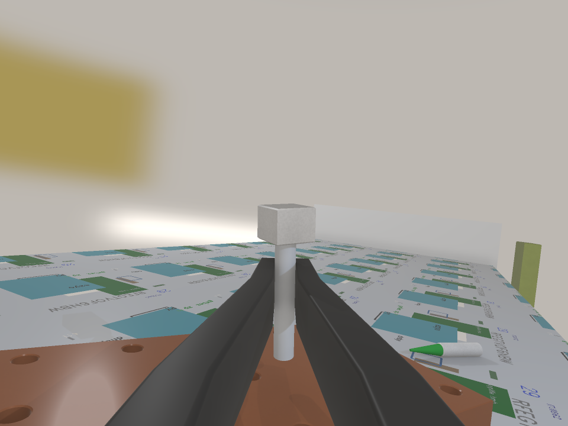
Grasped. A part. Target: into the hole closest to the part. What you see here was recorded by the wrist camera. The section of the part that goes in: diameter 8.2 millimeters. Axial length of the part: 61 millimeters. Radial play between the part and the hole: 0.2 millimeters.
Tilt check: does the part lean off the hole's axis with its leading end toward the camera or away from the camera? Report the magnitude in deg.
7 degrees away
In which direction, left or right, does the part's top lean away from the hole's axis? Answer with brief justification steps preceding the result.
Leading end at [283, 355]
50 mm back along its center line: [285, 233]
If it were straight, that would be at [298, 232]
The difference has a component of 12.5 px left
At about 2.54 px/mm, that's 12.5 / 2.54 = 4.9 mm
Its top leans asin(4.9 / 50) = 6° that way, so its leading end points right
So: left
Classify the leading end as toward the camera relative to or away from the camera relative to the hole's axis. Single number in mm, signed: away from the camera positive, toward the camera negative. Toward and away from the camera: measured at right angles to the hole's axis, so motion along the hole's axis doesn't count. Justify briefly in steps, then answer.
Leading end at [283, 355], hole at [249, 375]
Gap along the axis ≈ 9.6 mm
Pushed straight in, it lands at [280, 379]
Its miss has a component of 0.4 px toward the camera
Scale that way ≈ 1.17 px/mm
Offset = 0.4 / 1.17 = 0.3 mm
So: -0.3
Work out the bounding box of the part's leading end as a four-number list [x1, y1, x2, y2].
[273, 350, 293, 360]
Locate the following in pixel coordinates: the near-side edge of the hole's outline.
[248, 380]
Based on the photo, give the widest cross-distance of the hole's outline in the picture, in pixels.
21
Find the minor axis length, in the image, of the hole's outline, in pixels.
10
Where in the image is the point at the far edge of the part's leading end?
[283, 350]
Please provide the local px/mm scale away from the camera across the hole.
1.2
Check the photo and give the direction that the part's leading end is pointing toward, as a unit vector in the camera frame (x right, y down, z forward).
[-0.02, 0.99, 0.12]
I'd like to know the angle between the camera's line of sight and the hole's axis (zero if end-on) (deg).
65
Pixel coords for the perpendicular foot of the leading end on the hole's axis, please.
[252, 351]
